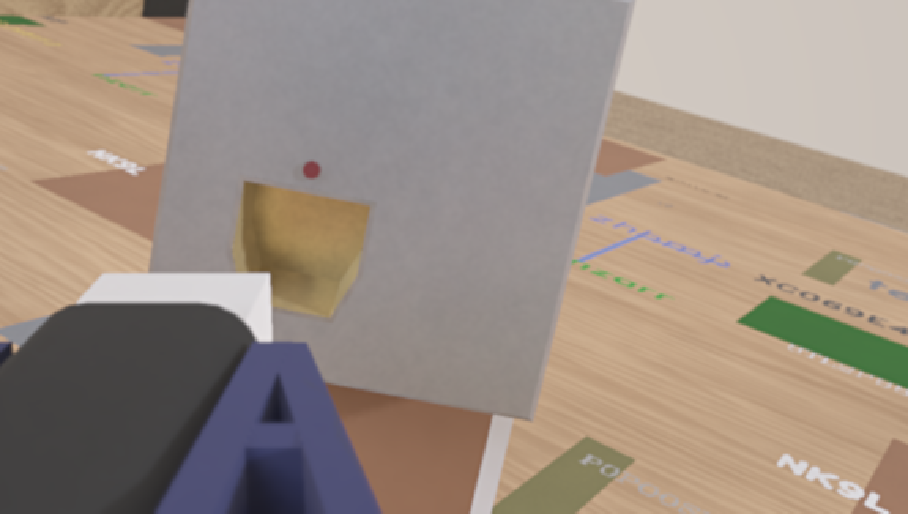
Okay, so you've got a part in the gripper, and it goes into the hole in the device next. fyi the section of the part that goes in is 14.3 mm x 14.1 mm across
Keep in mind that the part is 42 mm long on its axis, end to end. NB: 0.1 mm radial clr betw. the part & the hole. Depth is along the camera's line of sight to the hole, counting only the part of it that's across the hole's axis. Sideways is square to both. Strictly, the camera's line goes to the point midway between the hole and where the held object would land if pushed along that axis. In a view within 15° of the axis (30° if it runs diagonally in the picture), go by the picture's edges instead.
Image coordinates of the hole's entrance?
(296, 252)

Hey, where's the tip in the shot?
(191, 348)

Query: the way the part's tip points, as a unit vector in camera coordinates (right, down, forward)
[0.00, -0.22, 0.98]

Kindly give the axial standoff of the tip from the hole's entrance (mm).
29 mm

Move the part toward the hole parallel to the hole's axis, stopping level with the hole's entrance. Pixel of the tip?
(253, 243)

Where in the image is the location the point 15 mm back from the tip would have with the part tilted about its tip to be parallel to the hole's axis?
(141, 433)

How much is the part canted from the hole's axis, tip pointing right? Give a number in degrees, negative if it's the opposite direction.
0.0

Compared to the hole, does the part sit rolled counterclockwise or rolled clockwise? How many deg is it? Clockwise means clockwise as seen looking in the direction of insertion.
counterclockwise, 11.7 deg
